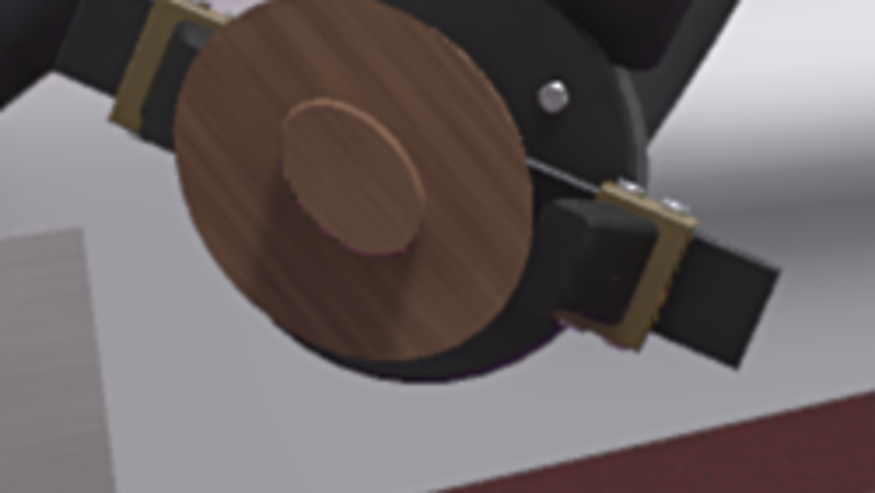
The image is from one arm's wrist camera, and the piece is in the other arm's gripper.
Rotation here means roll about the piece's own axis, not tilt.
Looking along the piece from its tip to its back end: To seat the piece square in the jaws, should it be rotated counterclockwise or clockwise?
Counterclockwise

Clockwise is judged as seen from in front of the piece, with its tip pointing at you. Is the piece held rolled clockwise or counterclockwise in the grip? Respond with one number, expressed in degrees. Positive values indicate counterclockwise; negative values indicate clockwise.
-27.1

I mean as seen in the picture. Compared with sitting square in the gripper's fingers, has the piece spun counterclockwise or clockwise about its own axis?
Clockwise

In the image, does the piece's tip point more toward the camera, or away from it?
Toward

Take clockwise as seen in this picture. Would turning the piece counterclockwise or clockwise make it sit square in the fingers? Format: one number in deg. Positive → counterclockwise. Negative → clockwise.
27.1
